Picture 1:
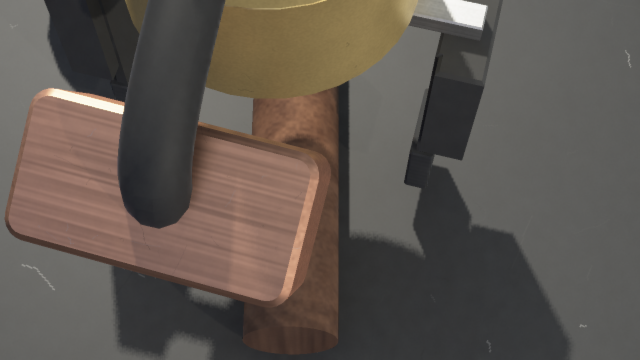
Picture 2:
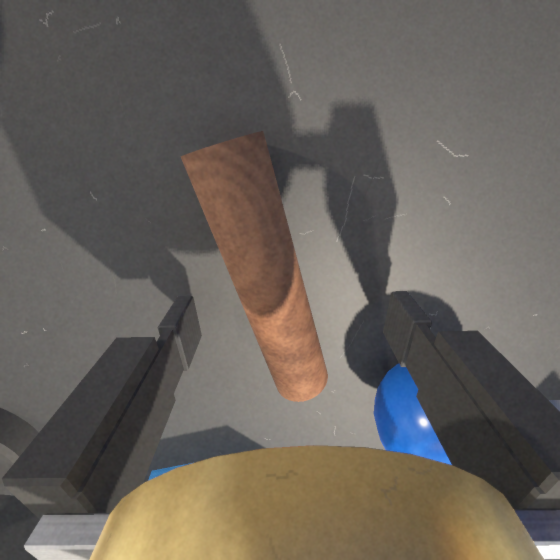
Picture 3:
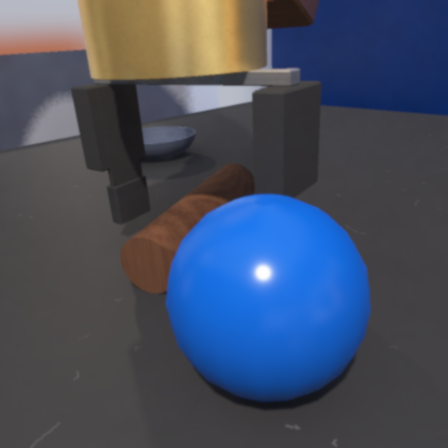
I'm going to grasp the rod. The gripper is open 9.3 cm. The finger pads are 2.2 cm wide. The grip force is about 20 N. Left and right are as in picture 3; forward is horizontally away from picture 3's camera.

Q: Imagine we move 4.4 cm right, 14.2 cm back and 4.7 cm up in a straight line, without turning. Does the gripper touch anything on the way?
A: Yes
